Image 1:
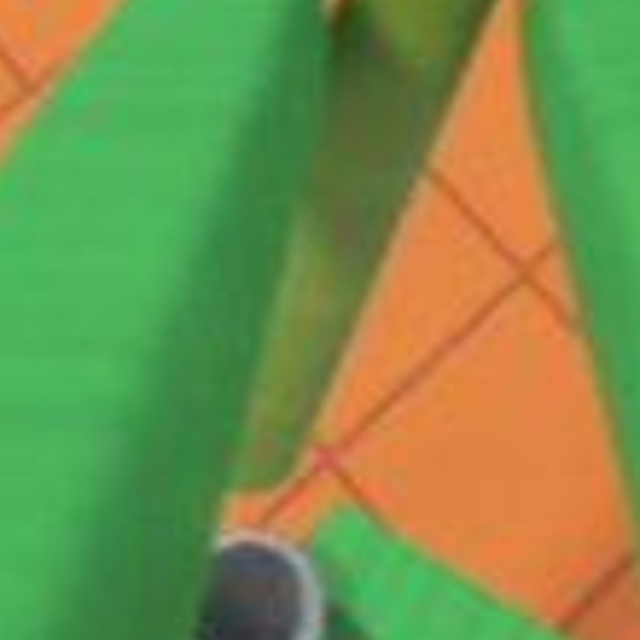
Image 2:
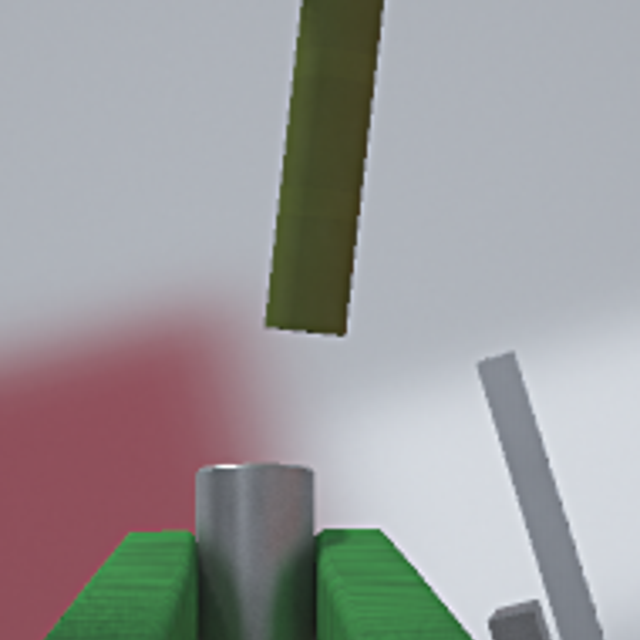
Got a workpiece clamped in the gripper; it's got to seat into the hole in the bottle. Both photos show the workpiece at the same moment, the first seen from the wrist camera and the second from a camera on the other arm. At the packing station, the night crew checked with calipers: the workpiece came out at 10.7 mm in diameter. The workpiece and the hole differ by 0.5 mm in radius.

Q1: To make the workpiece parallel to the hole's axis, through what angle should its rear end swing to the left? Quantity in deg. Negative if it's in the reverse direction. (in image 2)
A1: 7
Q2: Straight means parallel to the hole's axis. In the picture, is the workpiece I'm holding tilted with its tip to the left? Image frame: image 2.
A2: Yes
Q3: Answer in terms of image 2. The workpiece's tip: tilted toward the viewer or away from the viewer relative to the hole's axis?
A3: away
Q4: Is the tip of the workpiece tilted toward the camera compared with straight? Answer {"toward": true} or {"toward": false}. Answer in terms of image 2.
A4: {"toward": false}
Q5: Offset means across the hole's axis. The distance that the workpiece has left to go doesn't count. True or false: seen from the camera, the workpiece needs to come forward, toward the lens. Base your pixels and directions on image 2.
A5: True
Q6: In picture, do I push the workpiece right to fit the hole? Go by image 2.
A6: No
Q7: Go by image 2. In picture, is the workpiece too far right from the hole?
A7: Yes
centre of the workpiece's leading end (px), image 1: [246, 438]
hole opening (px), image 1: [244, 604]
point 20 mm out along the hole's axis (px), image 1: [231, 509]
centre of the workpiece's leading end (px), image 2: [304, 332]
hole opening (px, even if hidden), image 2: [255, 469]
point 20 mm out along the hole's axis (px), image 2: [253, 312]
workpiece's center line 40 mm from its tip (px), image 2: [340, 24]
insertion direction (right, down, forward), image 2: [0.01, 0.98, -0.18]
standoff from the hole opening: 18 mm
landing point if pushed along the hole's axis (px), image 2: [307, 470]
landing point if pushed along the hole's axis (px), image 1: [257, 526]
